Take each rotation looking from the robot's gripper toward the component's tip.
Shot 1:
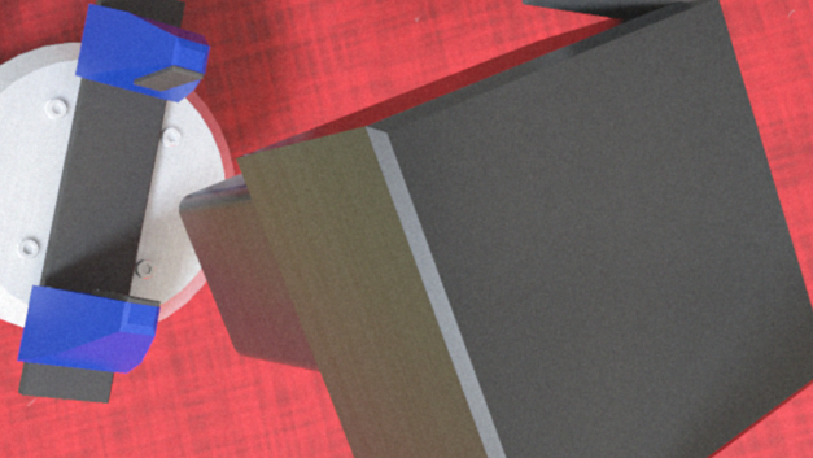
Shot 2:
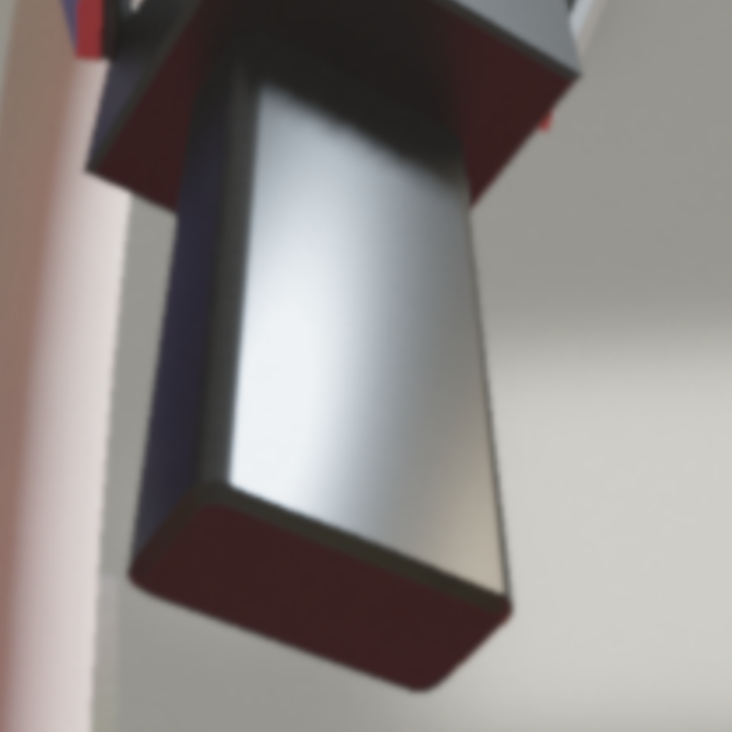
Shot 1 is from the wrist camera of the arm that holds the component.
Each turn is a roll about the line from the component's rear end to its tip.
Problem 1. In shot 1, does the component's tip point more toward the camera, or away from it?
Away

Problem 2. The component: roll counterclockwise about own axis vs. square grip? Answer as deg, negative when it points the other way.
23

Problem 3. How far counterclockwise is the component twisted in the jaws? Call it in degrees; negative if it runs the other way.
23
